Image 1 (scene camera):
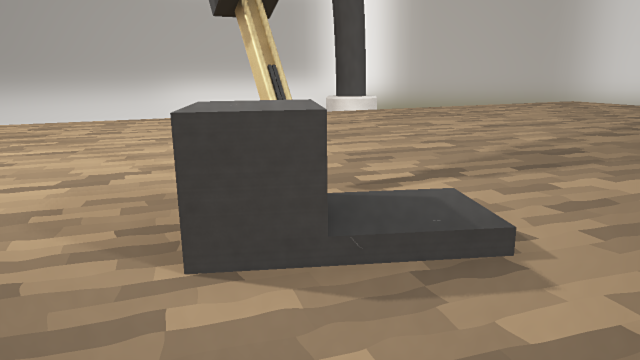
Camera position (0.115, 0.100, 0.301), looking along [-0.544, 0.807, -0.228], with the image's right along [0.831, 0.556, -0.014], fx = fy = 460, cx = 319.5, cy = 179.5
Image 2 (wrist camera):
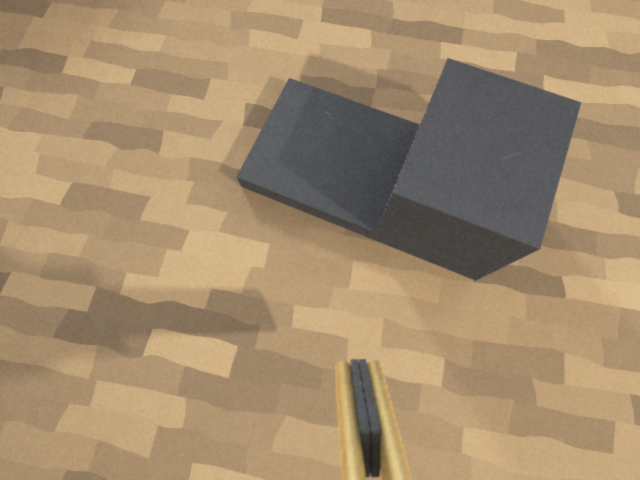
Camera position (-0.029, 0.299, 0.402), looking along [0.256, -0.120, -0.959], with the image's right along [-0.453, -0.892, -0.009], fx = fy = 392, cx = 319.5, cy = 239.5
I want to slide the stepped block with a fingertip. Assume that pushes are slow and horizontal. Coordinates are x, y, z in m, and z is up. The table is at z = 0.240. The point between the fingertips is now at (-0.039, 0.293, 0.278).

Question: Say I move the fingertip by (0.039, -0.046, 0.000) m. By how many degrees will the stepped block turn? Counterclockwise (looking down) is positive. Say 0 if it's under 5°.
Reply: 0
